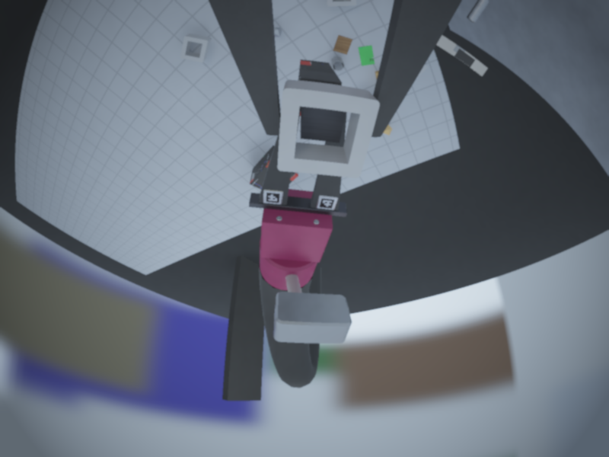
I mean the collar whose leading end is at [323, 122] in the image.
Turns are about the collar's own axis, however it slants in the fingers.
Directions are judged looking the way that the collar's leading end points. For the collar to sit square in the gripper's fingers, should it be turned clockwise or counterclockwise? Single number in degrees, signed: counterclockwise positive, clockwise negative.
+6
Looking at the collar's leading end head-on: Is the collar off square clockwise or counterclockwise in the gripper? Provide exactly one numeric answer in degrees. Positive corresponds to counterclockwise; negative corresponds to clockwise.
+6
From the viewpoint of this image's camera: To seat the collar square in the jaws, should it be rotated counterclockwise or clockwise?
counterclockwise
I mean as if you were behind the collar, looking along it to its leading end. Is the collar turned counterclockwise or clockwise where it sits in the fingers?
clockwise
